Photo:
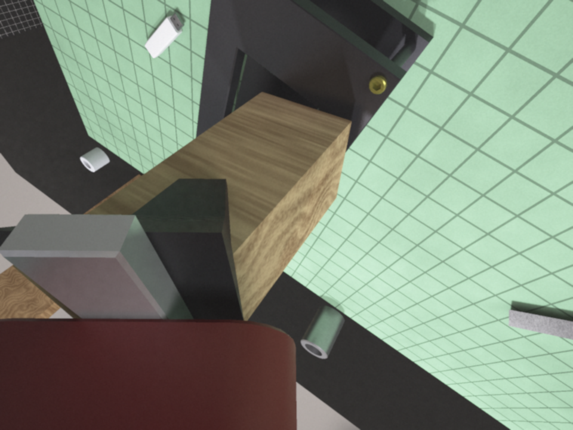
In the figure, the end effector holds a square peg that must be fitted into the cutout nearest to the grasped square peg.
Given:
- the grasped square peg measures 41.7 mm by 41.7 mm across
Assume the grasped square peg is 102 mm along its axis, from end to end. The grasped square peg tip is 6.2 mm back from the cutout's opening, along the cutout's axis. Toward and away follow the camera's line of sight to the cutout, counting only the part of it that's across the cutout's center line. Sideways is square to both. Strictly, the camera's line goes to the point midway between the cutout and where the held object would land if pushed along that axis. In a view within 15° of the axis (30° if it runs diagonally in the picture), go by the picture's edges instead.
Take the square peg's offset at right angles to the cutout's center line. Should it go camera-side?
No.
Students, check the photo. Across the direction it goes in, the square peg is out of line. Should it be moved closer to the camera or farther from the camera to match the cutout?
Farther
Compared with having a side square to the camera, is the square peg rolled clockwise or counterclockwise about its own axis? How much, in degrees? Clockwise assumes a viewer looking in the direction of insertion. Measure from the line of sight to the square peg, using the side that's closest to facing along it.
Counterclockwise, 33 deg
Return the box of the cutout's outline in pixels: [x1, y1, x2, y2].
[222, 48, 317, 168]
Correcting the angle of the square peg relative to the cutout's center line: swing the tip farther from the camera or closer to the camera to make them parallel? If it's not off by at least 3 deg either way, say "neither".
neither
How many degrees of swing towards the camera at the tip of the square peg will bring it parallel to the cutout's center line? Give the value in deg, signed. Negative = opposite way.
0
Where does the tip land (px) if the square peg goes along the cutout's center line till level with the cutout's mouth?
[307, 141]
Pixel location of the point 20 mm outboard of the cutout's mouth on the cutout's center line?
[238, 136]
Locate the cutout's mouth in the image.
[263, 115]
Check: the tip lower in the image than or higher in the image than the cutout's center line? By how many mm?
Lower, 23 mm
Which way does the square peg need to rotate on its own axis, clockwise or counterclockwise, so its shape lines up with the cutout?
Clockwise
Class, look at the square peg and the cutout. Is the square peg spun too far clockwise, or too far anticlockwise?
anticlockwise
